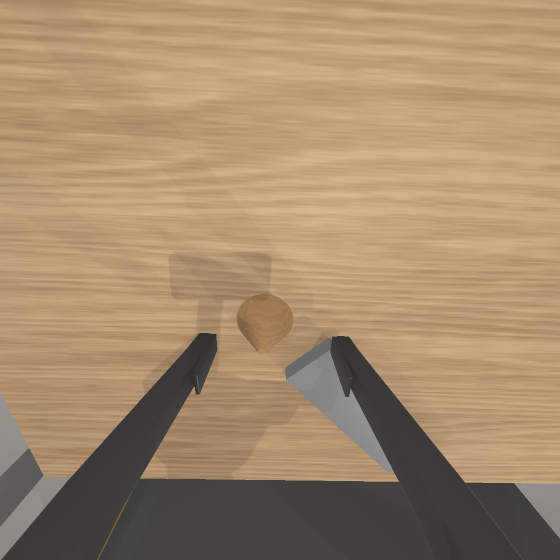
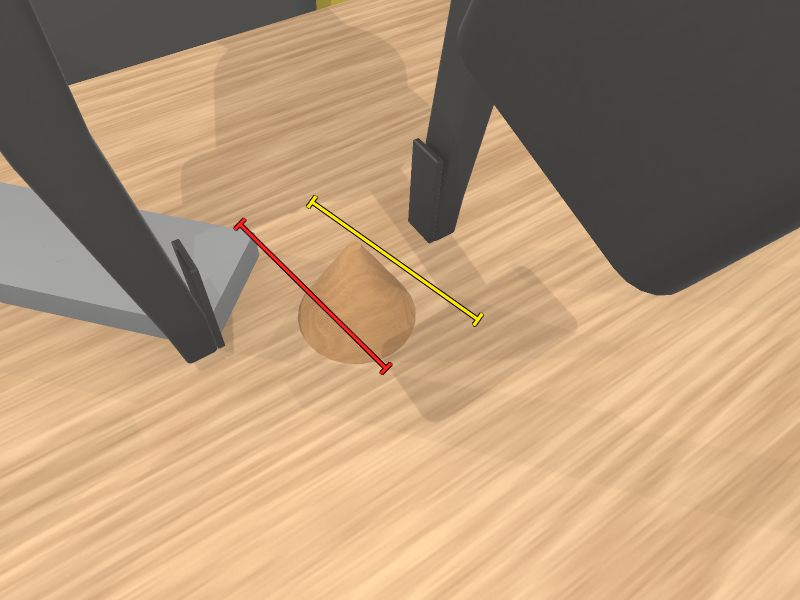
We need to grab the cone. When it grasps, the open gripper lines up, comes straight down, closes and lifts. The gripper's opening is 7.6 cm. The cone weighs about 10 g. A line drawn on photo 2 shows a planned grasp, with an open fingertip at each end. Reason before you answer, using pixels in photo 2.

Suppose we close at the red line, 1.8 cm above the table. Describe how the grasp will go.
Open fingertips: (239, 224) and (386, 368)
Way in: clear.
The fingers overlap it by 0.5 cm from their tips.
They only catch its edge, so the first finger pushes it aside.
Answer: A finger catches its edge, and pushes it aside.
